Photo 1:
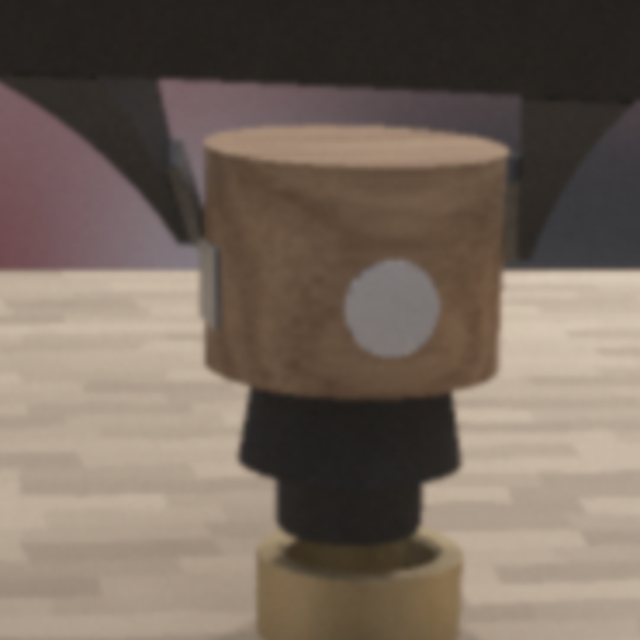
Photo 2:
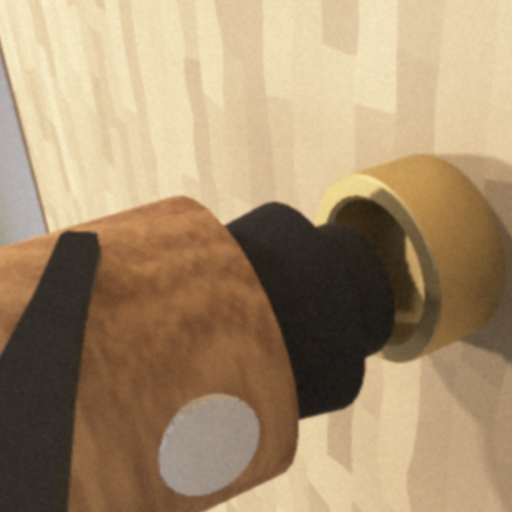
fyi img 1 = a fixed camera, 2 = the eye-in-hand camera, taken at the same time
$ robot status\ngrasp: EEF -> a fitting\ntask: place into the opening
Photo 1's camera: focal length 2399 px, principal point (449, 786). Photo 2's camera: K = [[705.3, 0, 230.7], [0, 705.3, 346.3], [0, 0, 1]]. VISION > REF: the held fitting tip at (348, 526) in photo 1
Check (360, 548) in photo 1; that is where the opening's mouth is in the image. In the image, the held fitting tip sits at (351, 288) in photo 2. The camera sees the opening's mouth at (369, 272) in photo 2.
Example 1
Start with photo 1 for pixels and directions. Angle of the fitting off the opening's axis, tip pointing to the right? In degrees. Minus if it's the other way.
0.2
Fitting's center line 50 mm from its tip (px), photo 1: (354, 233)
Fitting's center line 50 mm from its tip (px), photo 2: (96, 386)
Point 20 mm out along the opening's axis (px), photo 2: (278, 307)
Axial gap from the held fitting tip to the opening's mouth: 4 mm
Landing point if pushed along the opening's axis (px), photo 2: (368, 281)
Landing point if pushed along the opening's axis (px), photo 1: (348, 548)
